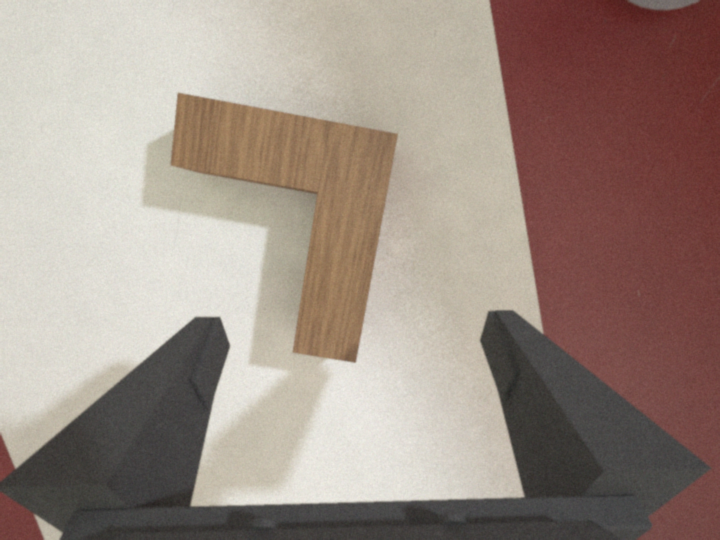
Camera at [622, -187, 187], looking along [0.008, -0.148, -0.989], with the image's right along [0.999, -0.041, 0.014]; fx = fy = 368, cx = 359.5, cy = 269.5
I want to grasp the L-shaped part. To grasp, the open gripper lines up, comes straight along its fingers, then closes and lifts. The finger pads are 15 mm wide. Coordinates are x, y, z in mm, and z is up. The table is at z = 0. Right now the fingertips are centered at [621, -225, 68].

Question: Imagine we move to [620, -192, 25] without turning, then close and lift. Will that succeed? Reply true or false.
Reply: true

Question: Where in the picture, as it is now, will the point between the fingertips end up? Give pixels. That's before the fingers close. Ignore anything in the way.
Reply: [350, 225]

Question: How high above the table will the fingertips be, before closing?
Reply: 25 mm

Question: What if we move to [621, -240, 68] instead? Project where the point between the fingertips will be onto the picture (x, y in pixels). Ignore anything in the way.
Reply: [357, 372]

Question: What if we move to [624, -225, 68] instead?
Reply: [363, 327]

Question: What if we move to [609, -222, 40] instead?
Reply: [325, 302]

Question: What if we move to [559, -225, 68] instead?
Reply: [171, 336]
